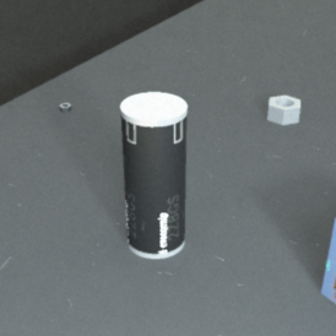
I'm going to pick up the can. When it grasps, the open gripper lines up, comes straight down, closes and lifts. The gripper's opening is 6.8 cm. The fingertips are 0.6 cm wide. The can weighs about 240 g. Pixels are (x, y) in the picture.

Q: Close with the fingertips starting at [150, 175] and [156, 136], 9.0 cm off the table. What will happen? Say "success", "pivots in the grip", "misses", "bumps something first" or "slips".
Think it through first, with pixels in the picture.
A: Way in: clear.
The fingers overlap it by 4.4 cm from their tips.
Width at the pads: 5.2 cm
Once gripped, the pads press on it head-on.
Weight: about 240 g
Center of mass: [155, 178], 0.1 cm horizontally from the middle of where it's gripped
The pads can hold that.
Answer: success
